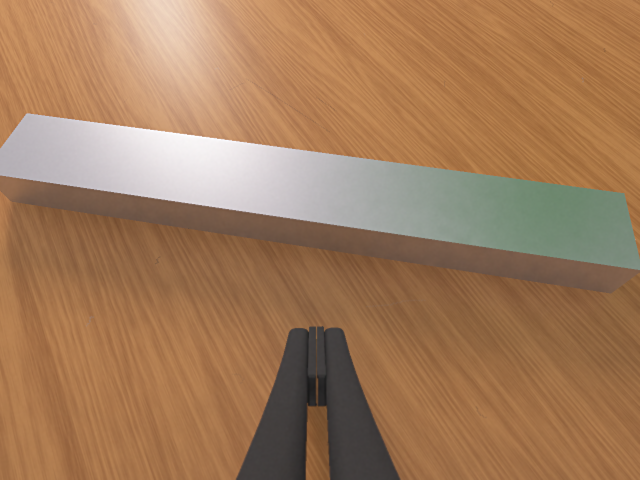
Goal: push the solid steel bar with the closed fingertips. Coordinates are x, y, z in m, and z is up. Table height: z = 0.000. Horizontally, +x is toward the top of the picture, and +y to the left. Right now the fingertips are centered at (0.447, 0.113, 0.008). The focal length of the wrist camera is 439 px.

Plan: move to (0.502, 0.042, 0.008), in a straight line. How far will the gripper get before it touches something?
About 0.047 m

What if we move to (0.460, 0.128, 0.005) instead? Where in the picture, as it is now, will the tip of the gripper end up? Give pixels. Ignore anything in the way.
(274, 305)
